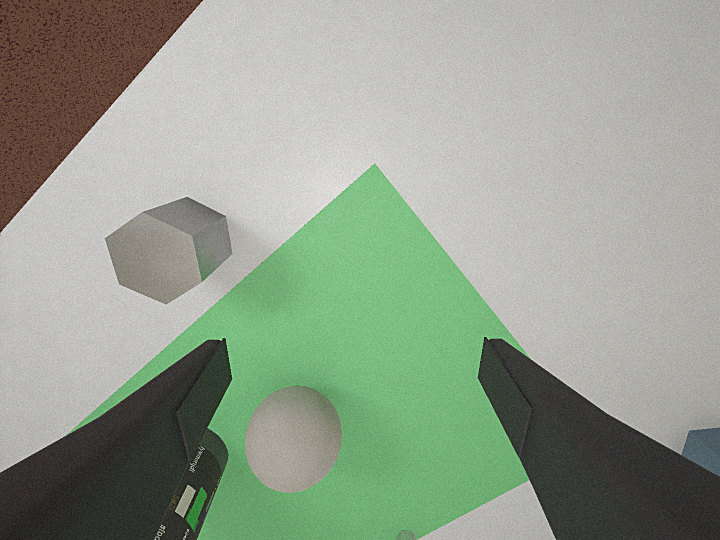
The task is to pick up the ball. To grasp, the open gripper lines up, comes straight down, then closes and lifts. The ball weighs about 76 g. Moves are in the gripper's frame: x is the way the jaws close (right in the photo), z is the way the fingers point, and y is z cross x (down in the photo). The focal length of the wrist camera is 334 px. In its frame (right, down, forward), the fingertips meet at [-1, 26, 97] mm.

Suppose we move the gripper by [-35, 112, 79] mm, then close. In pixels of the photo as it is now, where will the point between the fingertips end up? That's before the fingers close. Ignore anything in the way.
[299, 431]

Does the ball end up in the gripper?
Yes.

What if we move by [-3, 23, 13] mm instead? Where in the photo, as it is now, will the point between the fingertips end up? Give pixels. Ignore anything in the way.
[346, 390]

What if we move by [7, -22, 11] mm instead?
[379, 274]

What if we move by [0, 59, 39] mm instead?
[355, 412]

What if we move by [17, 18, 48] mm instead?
[392, 326]
